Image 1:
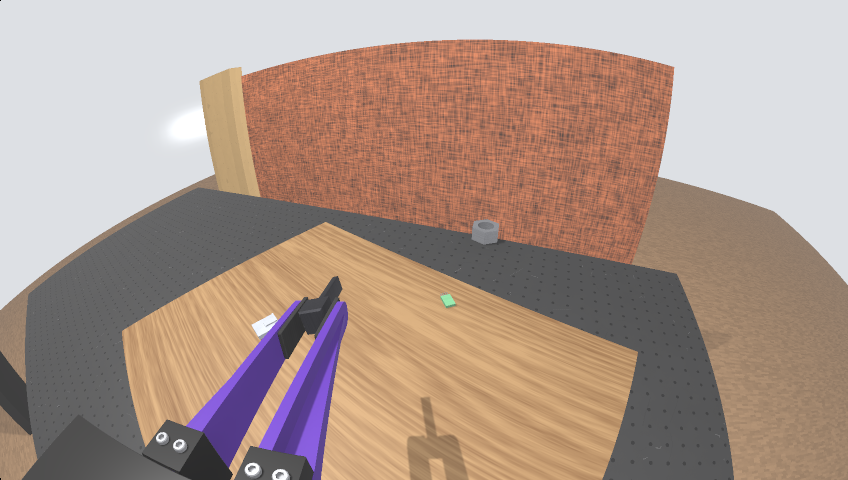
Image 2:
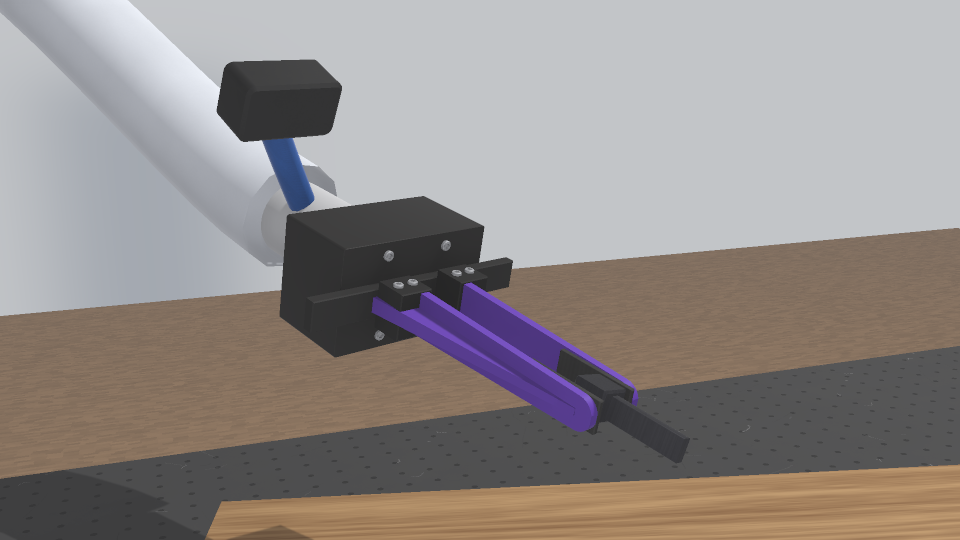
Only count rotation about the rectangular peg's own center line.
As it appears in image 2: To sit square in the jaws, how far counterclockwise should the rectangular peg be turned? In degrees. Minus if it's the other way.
12
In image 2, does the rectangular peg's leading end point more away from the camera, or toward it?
Toward
